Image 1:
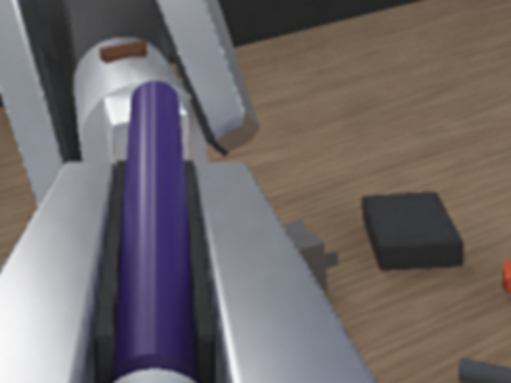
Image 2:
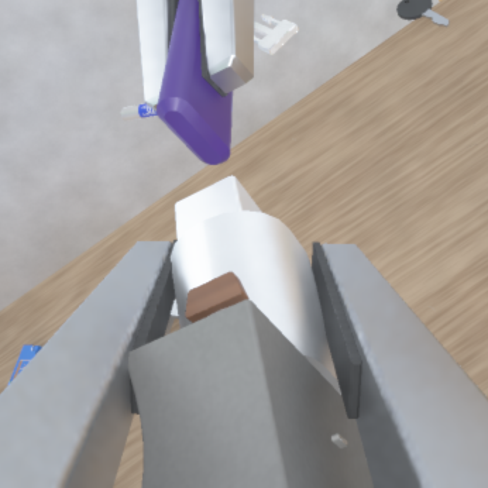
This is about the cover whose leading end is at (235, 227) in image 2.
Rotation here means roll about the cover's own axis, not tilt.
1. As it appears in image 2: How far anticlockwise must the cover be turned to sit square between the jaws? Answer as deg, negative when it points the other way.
-28
